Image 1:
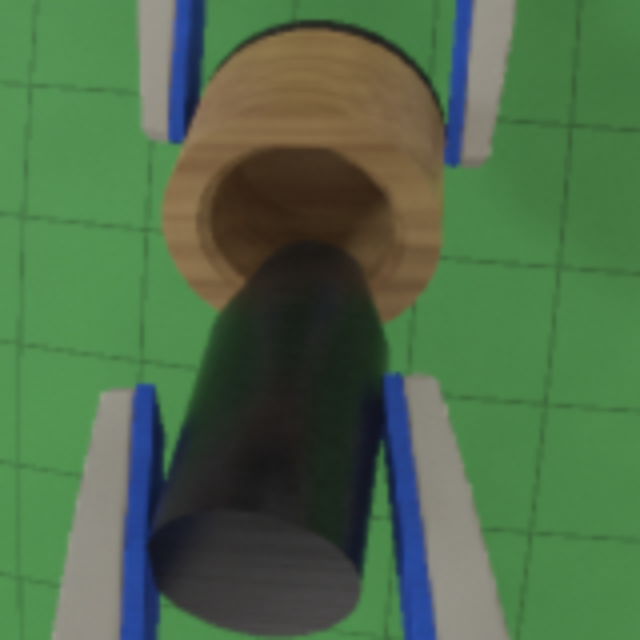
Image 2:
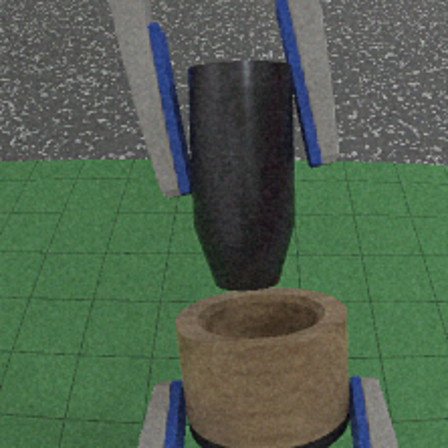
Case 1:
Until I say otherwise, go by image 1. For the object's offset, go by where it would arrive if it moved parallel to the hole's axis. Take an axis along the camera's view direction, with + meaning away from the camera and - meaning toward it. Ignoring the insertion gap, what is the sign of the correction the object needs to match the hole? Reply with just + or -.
-
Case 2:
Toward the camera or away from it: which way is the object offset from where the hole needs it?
Away
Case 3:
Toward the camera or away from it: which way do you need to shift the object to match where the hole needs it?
Toward
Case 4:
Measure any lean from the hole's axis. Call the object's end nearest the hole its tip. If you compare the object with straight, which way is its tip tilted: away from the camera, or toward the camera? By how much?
Toward the camera, 2 degrees
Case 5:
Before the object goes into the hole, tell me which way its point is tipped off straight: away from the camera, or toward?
Toward
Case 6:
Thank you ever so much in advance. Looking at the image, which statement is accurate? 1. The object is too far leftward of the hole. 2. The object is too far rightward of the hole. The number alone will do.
2
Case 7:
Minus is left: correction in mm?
-2.9 mm
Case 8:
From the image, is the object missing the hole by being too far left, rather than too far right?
No
